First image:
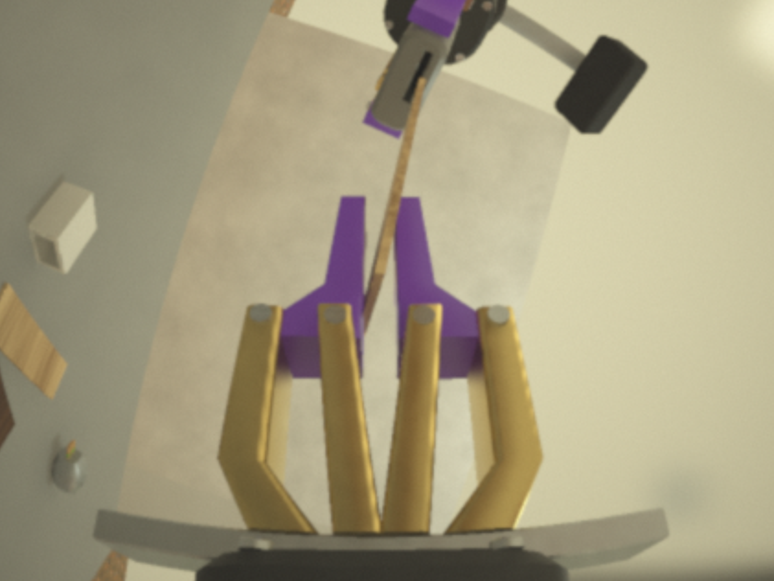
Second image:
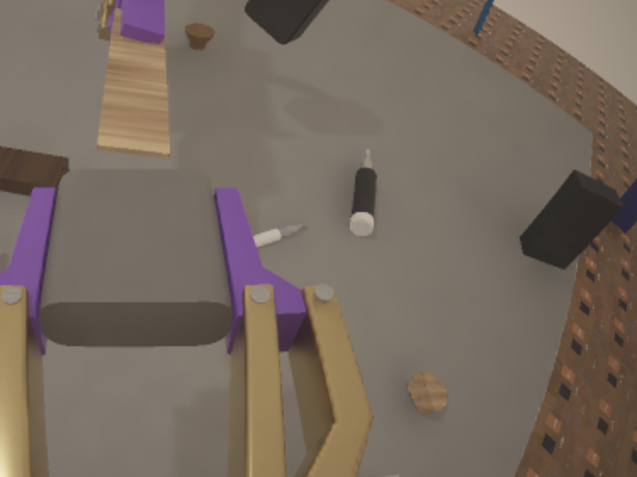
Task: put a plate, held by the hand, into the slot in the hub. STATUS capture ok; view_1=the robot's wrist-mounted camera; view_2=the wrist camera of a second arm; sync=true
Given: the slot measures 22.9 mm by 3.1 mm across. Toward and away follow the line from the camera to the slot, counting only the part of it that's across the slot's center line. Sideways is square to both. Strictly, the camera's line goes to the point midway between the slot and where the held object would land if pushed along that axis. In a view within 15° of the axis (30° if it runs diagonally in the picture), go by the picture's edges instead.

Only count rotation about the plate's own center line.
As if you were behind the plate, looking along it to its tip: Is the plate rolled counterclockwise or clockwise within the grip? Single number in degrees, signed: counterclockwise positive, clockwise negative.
-12
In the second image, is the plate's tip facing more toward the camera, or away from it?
Toward
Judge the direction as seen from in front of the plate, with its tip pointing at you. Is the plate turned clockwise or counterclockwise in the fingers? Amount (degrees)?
12 deg counterclockwise
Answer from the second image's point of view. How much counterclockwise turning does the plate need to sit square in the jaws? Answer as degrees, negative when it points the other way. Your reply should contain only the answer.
-12
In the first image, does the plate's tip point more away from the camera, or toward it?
Away
